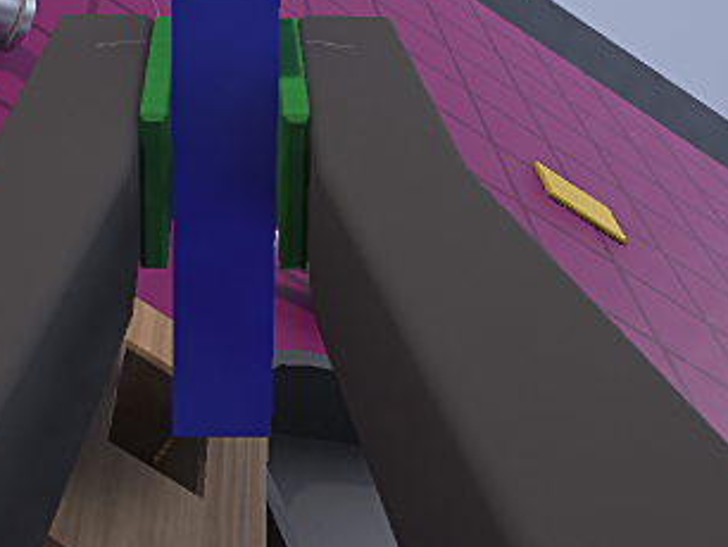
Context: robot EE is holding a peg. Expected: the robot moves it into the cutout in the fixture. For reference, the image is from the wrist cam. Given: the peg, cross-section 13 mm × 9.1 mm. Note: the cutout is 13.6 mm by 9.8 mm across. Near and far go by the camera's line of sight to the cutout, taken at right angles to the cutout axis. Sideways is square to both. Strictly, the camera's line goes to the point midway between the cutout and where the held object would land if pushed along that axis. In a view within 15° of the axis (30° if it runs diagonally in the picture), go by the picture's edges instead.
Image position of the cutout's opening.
(161, 413)

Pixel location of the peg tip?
(222, 395)

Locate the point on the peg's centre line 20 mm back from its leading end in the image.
(224, 213)

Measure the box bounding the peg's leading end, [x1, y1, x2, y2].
[182, 357, 261, 437]

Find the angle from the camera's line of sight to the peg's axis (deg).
51

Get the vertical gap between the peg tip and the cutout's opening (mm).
3.8

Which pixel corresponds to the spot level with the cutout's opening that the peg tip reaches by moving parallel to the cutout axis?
(200, 422)

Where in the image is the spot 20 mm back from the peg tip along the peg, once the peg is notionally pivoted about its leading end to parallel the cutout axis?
(343, 248)

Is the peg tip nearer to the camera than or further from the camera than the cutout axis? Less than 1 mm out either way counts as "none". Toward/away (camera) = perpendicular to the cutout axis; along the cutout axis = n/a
further

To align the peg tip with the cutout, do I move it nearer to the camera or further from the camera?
nearer

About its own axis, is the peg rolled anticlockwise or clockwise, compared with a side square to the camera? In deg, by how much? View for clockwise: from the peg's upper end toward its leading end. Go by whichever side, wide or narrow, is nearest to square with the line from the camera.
0°

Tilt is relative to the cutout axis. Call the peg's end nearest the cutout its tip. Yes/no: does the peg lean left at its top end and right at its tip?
yes

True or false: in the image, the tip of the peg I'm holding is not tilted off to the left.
True
